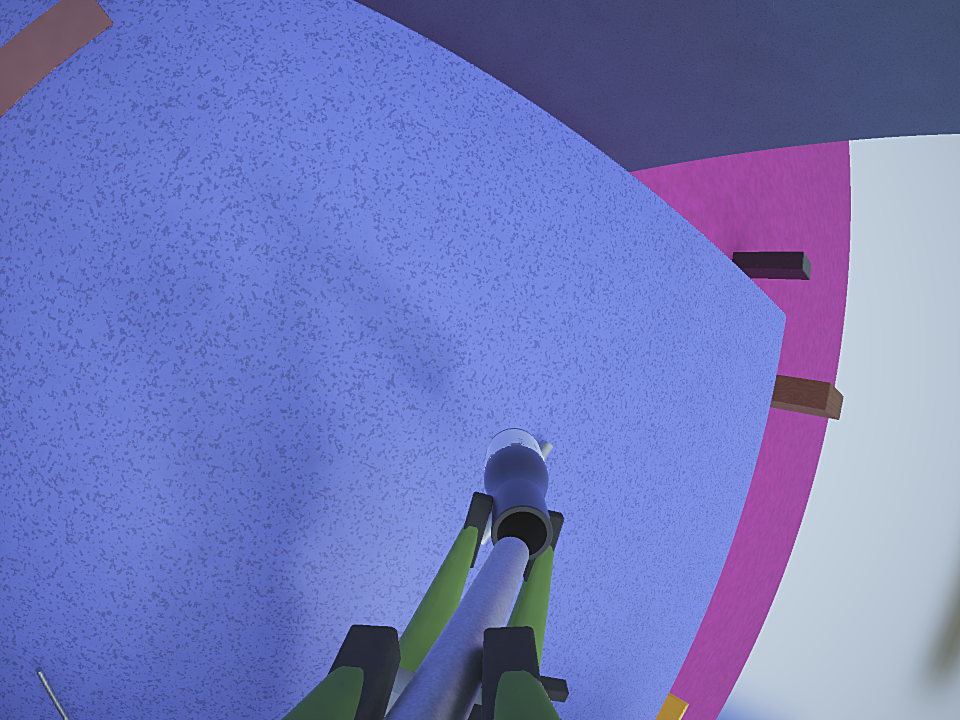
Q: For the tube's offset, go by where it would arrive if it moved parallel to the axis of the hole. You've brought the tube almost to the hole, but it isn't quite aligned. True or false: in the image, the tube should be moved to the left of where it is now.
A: False
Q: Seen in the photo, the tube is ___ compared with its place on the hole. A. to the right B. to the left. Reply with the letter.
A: B
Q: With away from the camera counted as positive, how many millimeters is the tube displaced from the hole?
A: -4.5 mm
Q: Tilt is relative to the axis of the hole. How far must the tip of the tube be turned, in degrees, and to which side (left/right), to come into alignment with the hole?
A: 9 degrees, left
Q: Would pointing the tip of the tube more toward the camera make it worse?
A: No
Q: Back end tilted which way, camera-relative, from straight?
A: Toward the camera.
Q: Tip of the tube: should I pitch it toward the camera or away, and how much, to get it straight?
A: Toward, 6°
